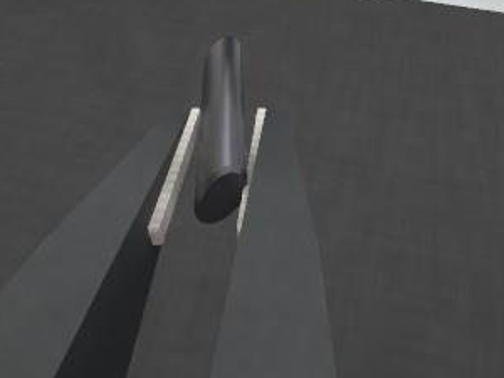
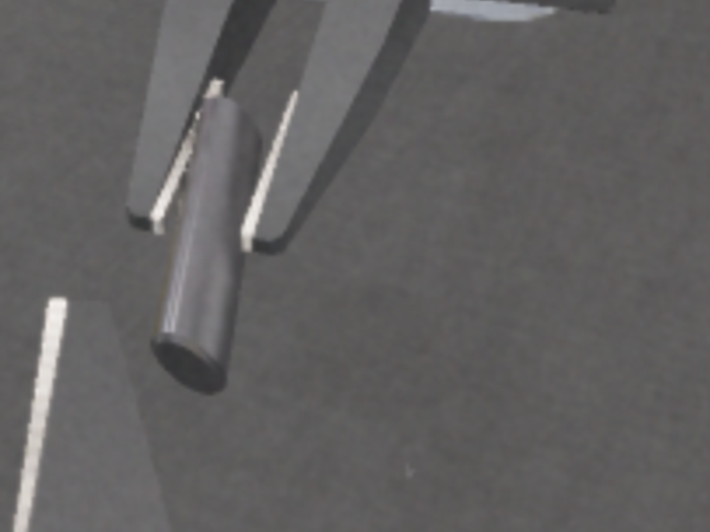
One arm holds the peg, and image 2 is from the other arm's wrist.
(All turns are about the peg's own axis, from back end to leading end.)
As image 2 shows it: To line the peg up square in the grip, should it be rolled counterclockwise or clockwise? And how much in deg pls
clockwise, 29°

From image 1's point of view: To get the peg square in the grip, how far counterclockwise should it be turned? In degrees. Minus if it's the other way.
+29

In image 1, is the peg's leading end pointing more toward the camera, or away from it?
away

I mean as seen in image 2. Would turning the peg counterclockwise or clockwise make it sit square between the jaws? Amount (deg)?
clockwise, 29°

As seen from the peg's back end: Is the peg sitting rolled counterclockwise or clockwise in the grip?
clockwise
